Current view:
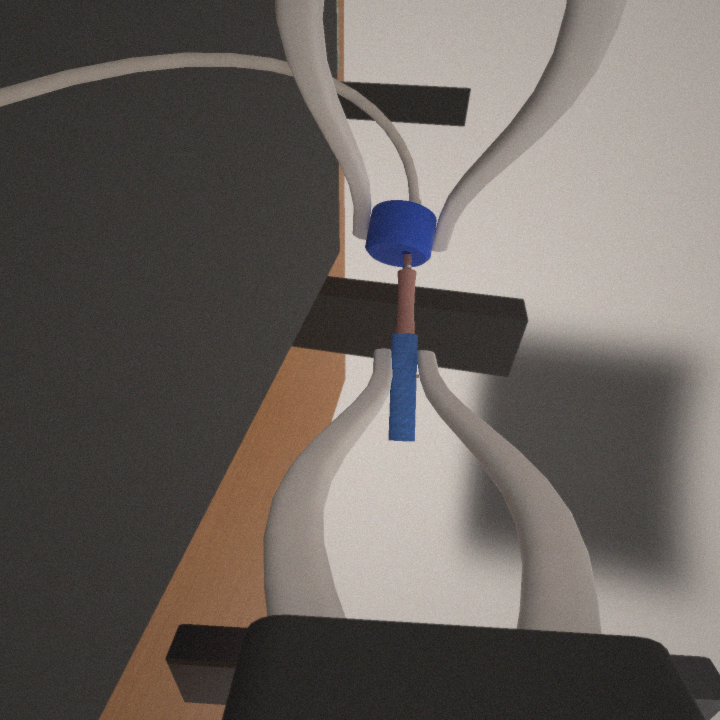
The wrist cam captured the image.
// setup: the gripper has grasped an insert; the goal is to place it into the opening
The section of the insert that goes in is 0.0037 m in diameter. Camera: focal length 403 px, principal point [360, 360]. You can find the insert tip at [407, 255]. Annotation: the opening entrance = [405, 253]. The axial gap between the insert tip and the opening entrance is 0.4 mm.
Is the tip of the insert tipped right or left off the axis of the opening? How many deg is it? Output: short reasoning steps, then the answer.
Tip at [407, 255]
50 mm back along its center line: [403, 371]
If it were straight, that would be at [386, 370]
The difference has a component of 16.9 px right
At about 2.45 px/mm, that's 16.9 / 2.45 = 6.9 mm
Its back end leans asin(6.9 / 50) = 8° that way, so its tip points left
Final answer: 8° left

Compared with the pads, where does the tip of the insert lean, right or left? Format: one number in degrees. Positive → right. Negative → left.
0

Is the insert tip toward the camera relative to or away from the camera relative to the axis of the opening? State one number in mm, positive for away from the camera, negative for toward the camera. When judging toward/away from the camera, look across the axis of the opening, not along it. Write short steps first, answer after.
Tip at [407, 255], opening at [405, 253]
Gap along the axis ≈ 0.4 mm
Pushed straight in, it lands at [407, 254]
Its miss has a component of 1.3 px away from the camera
Scale that way ≈ 0.94 px/mm
Offset = 1.3 / 0.94 = 1.4 mm
Final answer: 1.4

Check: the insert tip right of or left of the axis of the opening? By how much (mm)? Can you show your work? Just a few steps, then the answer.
Tip at [407, 255], opening at [405, 253]
Gap along the axis ≈ 0.4 mm
Pushed straight in, it lands at [407, 254]
Its miss has a component of 2.2 px right
Scale that way ≈ 2.36 px/mm
Offset = 2.2 / 2.36 = 0.9 mm
Final answer: 0.9 mm right

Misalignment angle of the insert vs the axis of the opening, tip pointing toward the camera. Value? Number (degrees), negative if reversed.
-1

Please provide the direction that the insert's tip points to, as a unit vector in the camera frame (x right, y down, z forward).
[0.05, -0.99, 0.14]

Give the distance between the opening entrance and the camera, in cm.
17.8 cm
